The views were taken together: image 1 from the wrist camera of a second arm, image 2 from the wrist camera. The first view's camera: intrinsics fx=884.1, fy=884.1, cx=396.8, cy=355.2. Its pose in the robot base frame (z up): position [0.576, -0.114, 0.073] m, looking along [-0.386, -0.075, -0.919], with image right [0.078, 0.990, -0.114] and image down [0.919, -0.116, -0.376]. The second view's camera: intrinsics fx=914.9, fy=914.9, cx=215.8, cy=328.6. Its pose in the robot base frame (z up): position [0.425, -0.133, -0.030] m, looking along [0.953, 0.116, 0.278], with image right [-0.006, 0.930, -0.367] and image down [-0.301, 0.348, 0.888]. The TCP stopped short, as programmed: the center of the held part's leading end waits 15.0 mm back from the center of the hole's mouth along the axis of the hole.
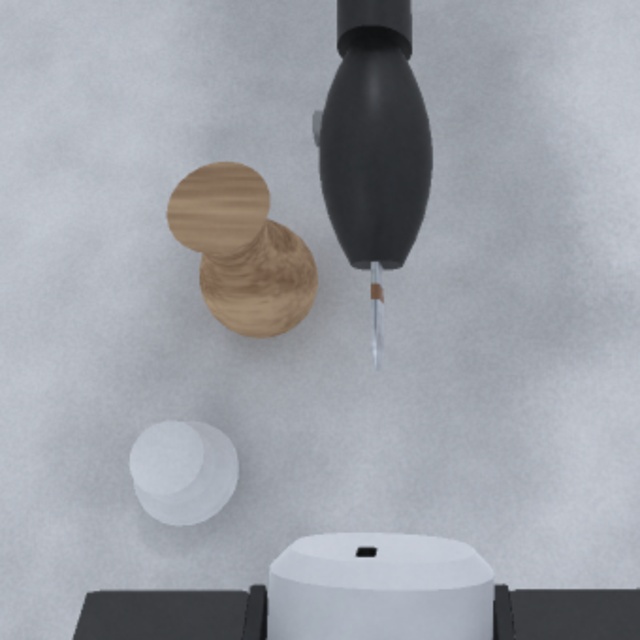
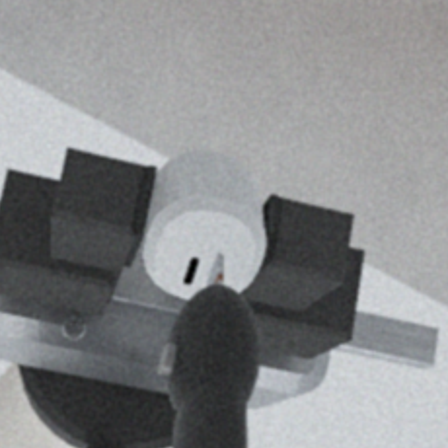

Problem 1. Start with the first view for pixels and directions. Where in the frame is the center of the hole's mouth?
(366,551)

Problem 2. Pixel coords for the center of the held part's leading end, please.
(378,370)

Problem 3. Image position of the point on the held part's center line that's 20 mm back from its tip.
(375,162)

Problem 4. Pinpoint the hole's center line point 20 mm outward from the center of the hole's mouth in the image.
(375,301)

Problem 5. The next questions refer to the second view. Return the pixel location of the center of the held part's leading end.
(216,259)

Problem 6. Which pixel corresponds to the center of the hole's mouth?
(191,271)

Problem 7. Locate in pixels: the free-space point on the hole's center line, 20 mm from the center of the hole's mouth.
(191,353)

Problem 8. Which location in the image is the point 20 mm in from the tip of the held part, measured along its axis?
(212,353)

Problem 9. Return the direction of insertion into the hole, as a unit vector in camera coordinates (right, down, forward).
[-0.02, -0.61, 0.79]

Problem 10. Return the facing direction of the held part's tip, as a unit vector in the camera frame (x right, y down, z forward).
[0.02, -0.60, 0.80]

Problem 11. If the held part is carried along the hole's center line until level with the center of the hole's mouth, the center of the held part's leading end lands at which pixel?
(213,203)

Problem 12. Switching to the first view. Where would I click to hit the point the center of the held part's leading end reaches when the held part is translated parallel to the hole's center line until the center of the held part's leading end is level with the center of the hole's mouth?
(372,530)

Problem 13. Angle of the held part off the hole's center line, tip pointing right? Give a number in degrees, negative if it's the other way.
3

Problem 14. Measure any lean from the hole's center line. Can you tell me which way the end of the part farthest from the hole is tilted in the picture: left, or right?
Left

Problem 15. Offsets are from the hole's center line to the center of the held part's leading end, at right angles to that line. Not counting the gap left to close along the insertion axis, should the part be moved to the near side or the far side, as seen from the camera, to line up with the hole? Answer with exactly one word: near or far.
near

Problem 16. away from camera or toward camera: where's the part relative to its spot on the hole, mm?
away from camera, 12.4 mm
